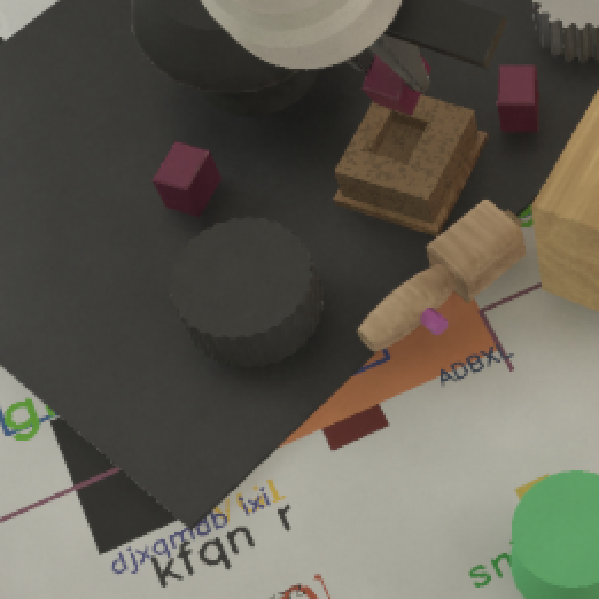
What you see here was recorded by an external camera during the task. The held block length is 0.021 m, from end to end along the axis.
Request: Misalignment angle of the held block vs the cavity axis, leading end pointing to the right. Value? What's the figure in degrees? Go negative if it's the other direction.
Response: 11

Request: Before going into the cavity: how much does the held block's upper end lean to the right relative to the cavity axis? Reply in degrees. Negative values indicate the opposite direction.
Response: -11

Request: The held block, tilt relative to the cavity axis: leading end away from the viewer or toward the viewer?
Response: away

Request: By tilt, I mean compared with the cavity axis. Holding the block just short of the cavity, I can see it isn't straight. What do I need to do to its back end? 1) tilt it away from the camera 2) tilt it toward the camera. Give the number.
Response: 1
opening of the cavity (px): [398, 134]
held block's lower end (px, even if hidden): [404, 86]
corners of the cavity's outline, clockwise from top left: [390, 107], [428, 119], [405, 160], [367, 149]
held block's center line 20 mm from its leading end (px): [390, 69]
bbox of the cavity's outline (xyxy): [367, 107, 428, 160]
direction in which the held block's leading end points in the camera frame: [0.09, 0.14, 0.99]
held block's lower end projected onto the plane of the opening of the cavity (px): [415, 134]
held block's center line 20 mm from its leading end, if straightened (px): [396, 53]
